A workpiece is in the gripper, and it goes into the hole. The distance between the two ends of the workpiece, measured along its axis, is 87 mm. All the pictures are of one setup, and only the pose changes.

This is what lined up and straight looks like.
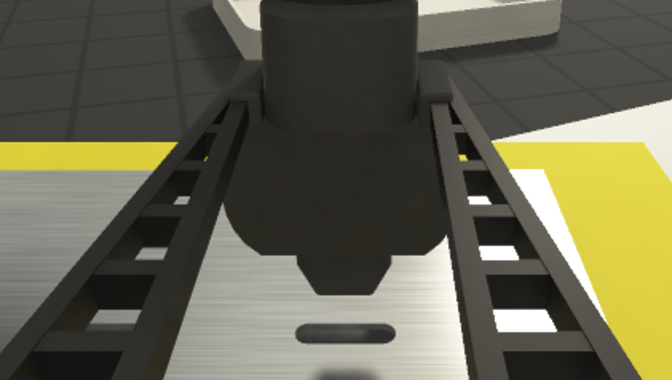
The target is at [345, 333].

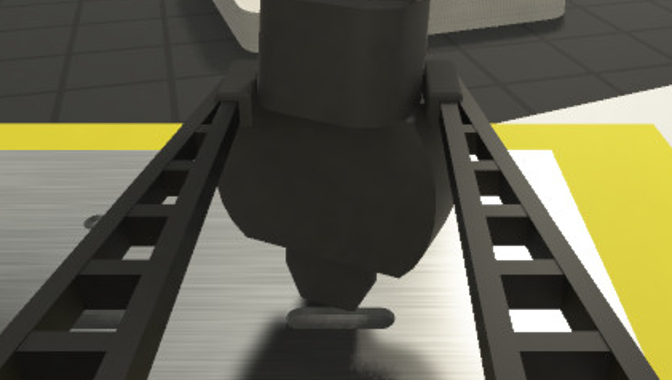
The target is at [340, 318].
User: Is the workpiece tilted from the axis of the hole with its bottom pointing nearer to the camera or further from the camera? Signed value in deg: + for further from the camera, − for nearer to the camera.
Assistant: -5
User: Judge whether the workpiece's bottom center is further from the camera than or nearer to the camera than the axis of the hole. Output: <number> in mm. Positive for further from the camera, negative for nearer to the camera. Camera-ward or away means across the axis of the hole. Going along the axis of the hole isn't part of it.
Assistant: 5.0
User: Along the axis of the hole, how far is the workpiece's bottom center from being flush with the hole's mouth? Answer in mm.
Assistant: 0.5 mm

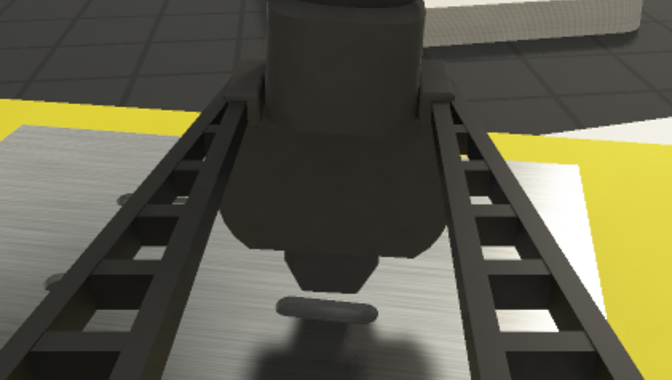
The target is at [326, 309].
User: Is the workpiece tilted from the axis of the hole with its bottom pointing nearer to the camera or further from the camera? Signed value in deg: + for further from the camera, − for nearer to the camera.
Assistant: 1
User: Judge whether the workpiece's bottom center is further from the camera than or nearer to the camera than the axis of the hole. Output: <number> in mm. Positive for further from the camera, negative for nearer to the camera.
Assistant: 4.0
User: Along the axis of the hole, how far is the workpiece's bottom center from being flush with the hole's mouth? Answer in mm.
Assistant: 2.6 mm

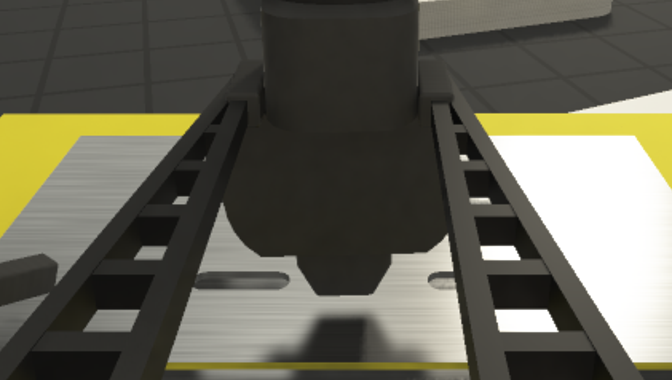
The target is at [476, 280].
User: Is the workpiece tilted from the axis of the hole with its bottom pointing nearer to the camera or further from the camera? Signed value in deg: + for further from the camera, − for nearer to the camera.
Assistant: 0
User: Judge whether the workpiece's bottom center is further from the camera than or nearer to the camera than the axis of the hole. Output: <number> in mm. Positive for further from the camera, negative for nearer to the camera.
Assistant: -10.2
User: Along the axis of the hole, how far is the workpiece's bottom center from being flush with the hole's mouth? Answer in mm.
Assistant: 3.5 mm

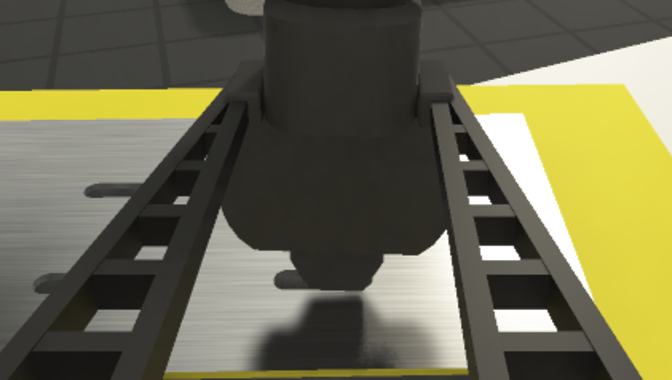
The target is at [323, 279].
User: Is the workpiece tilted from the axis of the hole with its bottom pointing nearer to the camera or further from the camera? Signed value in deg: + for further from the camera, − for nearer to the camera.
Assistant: -2
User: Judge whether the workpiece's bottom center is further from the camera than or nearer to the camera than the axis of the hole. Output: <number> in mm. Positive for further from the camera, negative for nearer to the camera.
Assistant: -4.6
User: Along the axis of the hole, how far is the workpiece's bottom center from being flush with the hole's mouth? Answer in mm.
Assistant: 1.8 mm

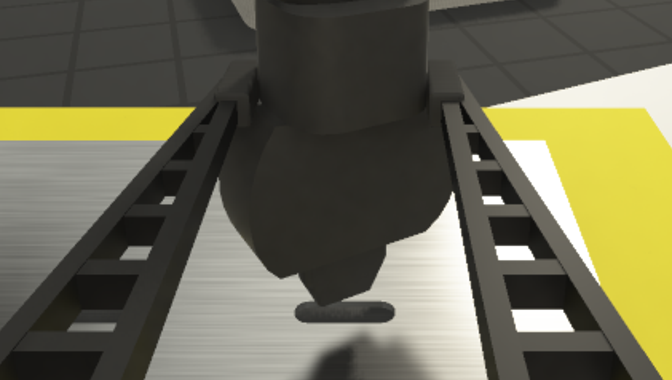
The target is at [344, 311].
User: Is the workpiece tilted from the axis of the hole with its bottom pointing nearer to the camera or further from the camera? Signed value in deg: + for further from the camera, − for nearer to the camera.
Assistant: -6
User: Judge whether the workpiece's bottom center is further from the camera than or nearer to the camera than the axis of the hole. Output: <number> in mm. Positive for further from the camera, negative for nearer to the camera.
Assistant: -2.6
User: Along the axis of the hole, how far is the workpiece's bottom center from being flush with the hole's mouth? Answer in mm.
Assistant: 7.3 mm

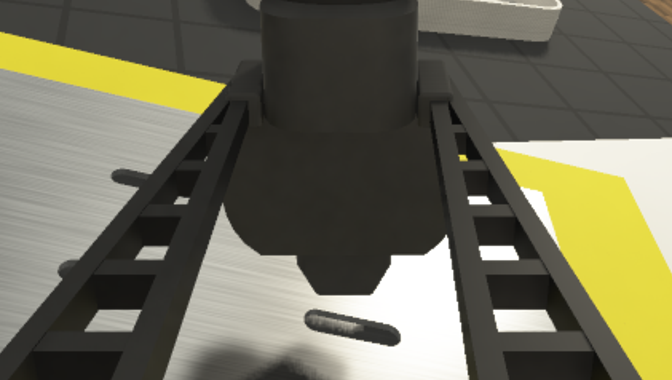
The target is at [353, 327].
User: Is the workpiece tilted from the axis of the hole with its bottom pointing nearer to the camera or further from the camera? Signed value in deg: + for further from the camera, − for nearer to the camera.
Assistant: -2
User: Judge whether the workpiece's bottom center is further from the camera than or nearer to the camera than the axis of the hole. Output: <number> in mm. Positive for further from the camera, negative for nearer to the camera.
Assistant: -0.9
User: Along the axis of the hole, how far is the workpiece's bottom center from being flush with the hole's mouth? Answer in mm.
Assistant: 9.9 mm

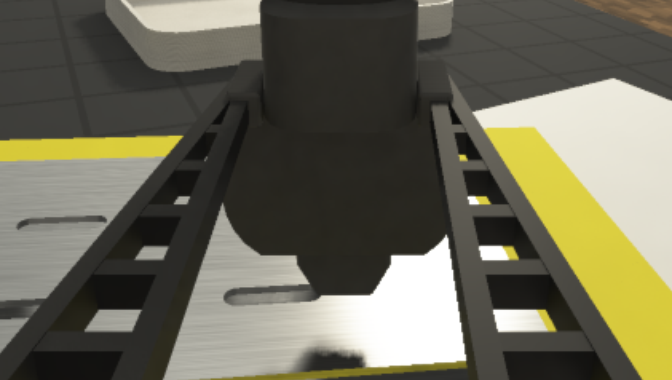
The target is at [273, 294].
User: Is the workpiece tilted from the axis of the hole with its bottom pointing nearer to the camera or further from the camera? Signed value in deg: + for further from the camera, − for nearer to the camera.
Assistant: 2
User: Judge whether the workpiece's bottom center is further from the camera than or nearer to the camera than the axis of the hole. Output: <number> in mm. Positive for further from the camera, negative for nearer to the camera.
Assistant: -8.9
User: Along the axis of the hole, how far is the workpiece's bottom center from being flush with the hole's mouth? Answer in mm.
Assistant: 7.1 mm
